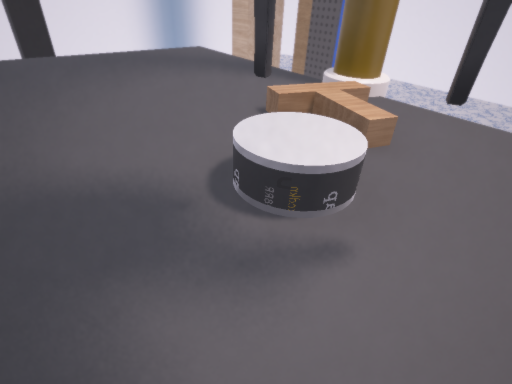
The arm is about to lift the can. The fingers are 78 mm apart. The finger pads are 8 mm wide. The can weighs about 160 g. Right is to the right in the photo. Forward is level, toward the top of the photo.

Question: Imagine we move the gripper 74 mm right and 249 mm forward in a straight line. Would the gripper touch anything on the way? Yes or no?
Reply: No
